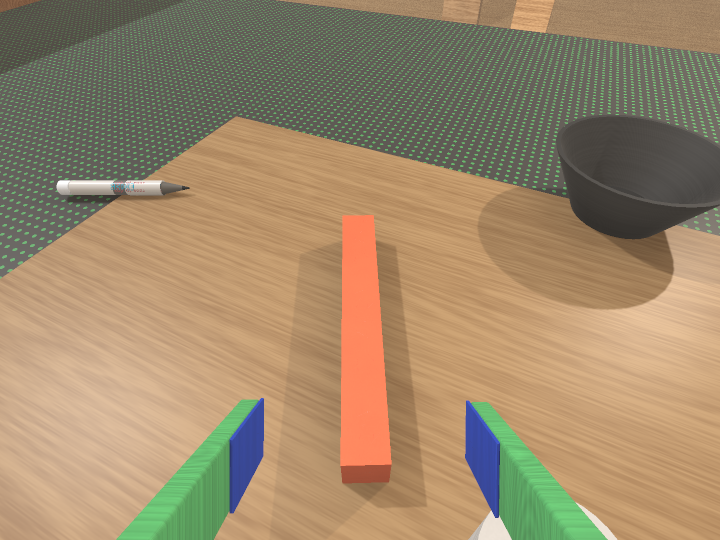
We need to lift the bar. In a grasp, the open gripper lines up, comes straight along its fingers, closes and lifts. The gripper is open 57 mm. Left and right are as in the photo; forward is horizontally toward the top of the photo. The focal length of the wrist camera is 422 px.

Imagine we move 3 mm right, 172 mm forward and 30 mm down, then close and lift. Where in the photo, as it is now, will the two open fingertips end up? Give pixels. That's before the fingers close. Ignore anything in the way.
(320, 174) and (412, 174)

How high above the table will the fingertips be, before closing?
79 mm

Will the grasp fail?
Yes

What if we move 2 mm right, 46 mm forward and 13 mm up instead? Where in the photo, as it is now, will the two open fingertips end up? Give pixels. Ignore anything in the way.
(285, 277) and (455, 278)

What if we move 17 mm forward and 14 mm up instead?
(265, 346) and (464, 349)
